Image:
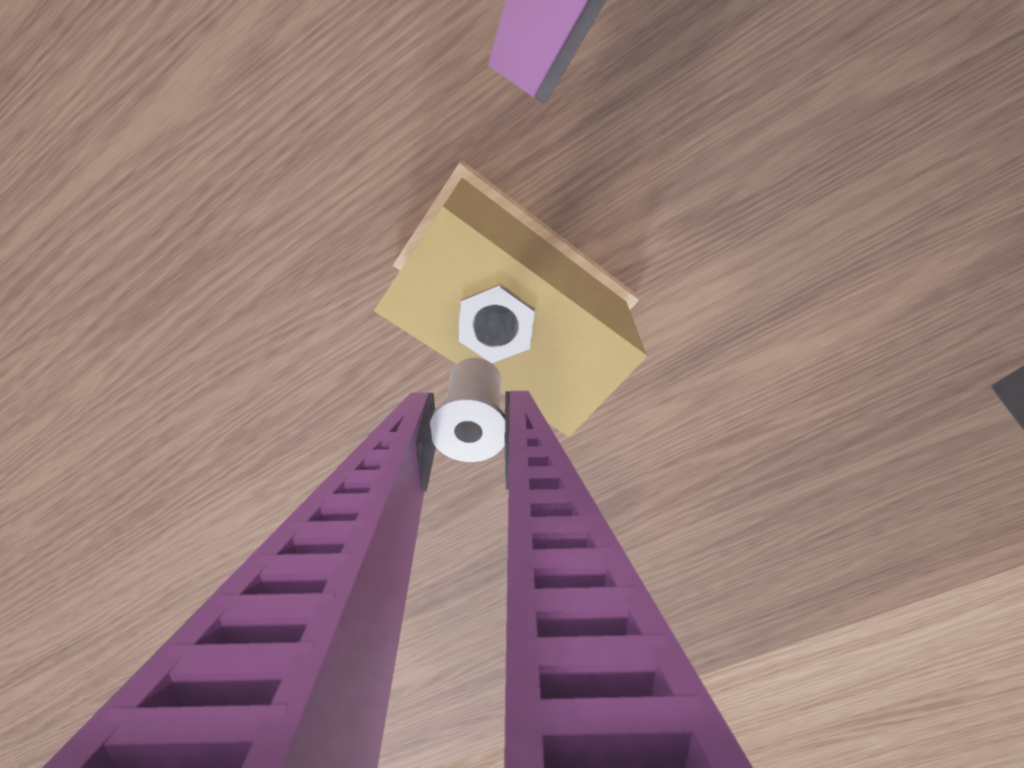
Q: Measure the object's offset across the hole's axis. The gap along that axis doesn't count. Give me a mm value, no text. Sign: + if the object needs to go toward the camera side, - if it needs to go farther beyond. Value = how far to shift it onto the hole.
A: -4.9
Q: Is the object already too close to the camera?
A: Yes
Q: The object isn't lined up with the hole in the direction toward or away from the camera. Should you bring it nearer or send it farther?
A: Farther
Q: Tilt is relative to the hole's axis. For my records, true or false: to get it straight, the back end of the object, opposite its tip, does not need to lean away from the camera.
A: True
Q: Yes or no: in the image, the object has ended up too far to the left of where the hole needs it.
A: Yes
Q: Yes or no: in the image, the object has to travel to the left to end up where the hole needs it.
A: No
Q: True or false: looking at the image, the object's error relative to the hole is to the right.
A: False
